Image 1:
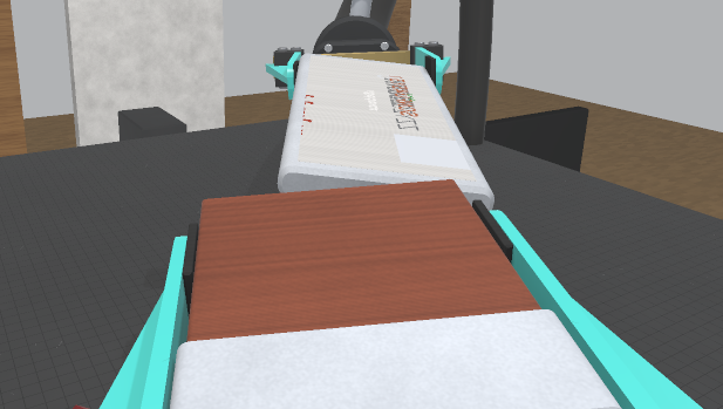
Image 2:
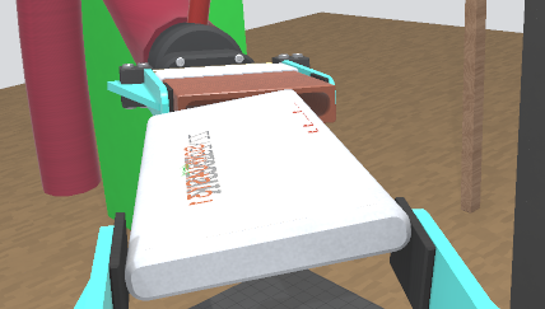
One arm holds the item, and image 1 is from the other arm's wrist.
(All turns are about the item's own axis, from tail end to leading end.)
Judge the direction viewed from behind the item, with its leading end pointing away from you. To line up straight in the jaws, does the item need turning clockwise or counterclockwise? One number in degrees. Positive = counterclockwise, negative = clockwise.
-9
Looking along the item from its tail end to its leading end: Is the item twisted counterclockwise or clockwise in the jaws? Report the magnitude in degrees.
counterclockwise, 9°
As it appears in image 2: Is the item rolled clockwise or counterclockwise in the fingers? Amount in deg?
counterclockwise, 9°
